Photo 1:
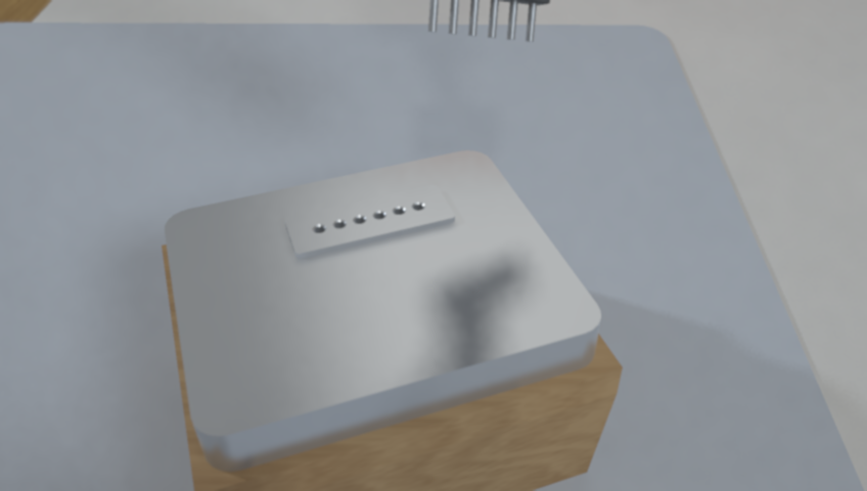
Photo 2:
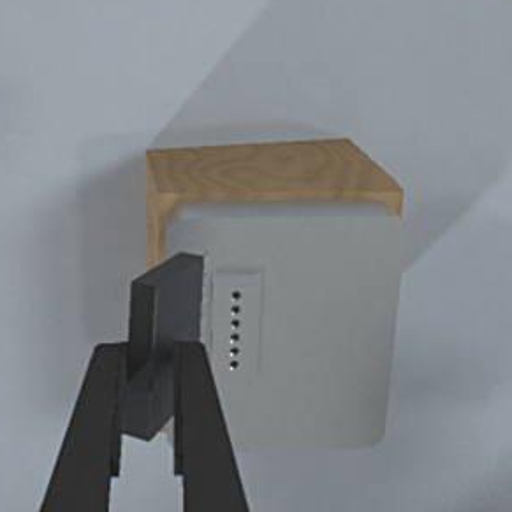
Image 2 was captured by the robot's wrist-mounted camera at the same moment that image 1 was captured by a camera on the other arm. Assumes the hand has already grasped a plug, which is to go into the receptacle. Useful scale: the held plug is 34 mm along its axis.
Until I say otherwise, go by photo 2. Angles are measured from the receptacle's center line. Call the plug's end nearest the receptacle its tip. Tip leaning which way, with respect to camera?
Away from the camera.

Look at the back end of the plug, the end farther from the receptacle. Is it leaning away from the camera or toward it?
Toward it

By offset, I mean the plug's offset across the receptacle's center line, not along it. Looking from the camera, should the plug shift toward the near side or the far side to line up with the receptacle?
Far side

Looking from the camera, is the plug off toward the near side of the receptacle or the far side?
Near side

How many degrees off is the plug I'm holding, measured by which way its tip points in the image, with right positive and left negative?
23°

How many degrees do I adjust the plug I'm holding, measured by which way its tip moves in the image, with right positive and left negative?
-23°
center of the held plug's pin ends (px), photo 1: (482, 36)
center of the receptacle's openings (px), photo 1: (369, 217)
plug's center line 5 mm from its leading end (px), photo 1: (483, 15)
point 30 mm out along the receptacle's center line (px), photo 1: (360, 111)
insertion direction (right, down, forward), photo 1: [0.02, 0.76, 0.65]
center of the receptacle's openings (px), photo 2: (235, 331)
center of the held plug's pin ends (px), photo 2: (203, 307)
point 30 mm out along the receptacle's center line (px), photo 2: (246, 401)
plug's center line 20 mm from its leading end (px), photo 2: (169, 336)
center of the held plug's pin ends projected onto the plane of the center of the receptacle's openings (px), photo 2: (197, 234)
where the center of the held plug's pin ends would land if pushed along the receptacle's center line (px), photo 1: (478, 162)

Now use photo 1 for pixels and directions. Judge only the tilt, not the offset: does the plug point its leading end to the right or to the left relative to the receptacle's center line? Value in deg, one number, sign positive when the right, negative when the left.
-5
